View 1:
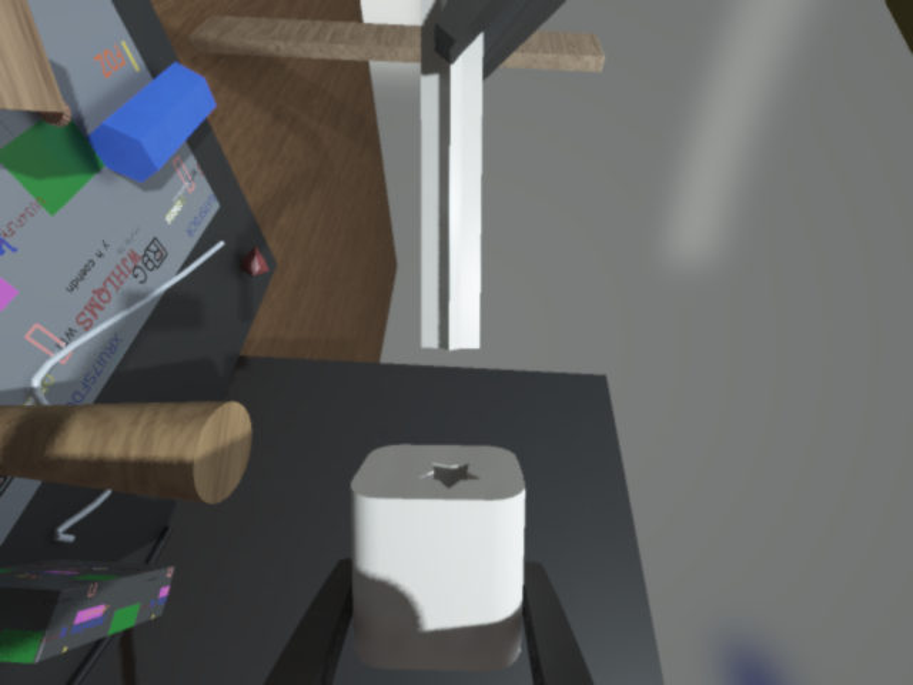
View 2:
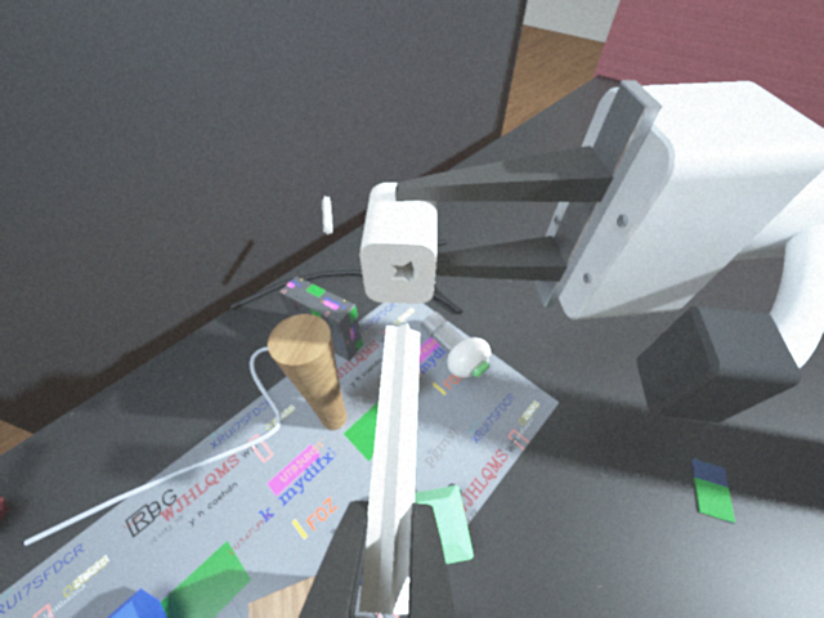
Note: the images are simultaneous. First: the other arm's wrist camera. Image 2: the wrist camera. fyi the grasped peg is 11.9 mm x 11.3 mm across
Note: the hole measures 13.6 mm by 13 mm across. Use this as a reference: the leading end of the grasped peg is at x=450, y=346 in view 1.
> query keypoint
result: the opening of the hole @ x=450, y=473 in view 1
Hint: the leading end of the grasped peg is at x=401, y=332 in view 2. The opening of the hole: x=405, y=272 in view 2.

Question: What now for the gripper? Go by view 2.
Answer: It's lined up and straight, so slide it straight in.
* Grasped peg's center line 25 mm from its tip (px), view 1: x=451, y=226
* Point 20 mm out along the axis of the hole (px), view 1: x=450, y=384
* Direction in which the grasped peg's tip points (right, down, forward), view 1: [-0.01, 0.99, 0.10]
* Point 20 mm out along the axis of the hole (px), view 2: x=403, y=313
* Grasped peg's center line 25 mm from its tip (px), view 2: x=397, y=400
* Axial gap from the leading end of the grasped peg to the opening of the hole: 28 mm
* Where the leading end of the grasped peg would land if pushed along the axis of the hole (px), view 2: x=405, y=272
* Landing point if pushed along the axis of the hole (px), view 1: x=450, y=473
